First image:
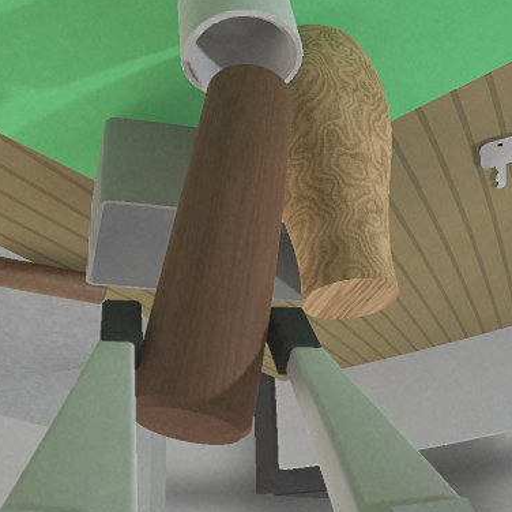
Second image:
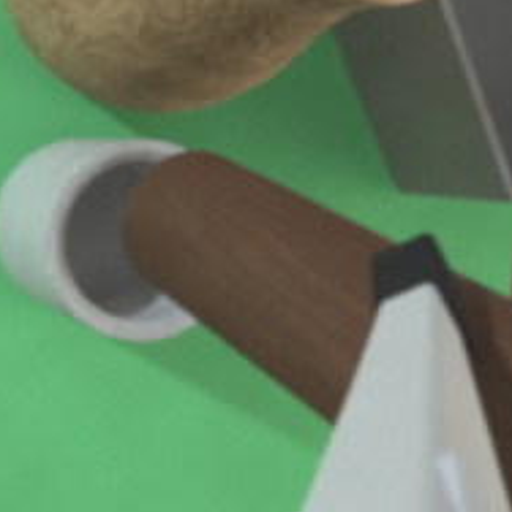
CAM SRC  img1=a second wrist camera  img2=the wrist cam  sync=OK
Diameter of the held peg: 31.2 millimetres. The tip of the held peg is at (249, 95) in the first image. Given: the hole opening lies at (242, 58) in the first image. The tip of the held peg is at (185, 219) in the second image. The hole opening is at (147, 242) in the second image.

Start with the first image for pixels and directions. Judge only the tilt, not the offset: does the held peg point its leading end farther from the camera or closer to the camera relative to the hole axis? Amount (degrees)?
7° farther
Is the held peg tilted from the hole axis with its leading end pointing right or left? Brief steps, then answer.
Leading end at (249, 95)
50 mm back along its center line: (232, 199)
If it were straight, that would be at (265, 211)
The difference has a component of 31.0 px left
At about 3.24 px/mm, that's 31.0 / 3.24 = 9.6 mm
Its tail end leans asin(9.6 / 50) = 11° that way, so its leading end points right
Answer: Right
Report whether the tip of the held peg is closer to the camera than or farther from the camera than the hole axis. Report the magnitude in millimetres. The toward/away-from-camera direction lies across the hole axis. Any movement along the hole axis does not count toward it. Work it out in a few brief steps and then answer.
The first image: leading end at (249, 95), hole at (242, 58)
The second image: leading end at (185, 219), hole at (147, 242)
Let g be the gap along the axis, d the offset away from the first image's camera, and s the offset to the right in the first image
s ≈ 0.6 mm
In the first image it looks 13.6 mm out along the axis: 0.67 g + 0.74 d = 13.6
In the second image it looks -6.7 mm across the axis (down is positive): -0.92 d - 0.4 s = -6.7
Solving: g = 12.5 mm, d = 7.0 mm
Answer: 7.0 mm farther
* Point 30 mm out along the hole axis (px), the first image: (251, 118)
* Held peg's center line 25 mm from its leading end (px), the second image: (243, 255)
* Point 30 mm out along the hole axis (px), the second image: (202, 255)
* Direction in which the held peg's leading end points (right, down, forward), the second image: [-0.56, -0.35, 0.75]
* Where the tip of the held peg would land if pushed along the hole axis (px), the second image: (163, 215)
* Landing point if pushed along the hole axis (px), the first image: (246, 72)
